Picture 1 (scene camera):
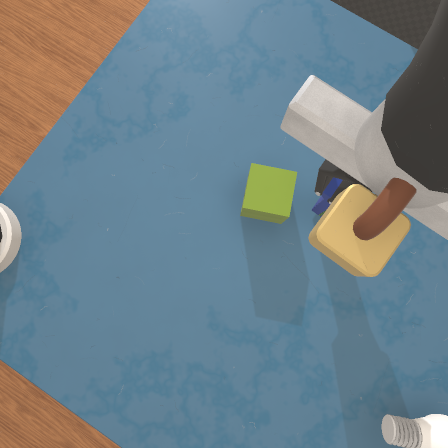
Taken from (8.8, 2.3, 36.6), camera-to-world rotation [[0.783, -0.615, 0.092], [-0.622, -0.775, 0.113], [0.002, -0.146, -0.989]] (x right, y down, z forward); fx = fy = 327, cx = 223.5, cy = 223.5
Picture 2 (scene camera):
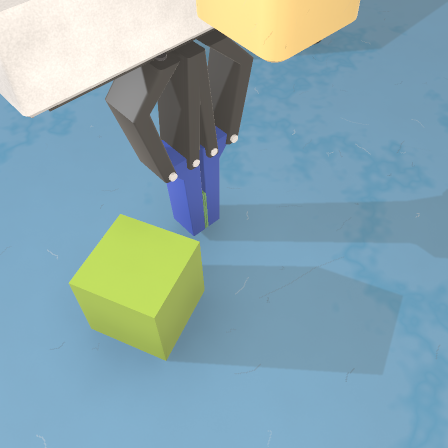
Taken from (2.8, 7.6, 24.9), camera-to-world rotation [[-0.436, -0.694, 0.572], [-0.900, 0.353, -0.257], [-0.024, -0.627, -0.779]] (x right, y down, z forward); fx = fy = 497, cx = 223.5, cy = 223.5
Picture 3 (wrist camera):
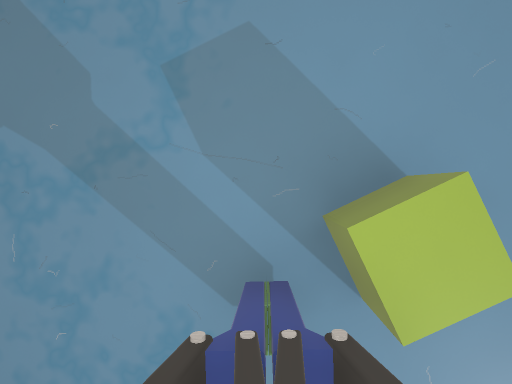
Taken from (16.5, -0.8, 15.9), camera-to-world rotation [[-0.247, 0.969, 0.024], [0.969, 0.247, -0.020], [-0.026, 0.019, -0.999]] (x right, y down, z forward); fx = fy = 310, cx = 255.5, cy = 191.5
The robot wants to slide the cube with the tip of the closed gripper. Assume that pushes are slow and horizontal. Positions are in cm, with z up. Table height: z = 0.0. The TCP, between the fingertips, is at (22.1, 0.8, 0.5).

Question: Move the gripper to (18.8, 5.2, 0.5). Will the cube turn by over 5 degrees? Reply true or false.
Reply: true

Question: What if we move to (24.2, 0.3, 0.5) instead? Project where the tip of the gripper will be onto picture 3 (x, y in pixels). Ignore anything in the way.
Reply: (246, 339)
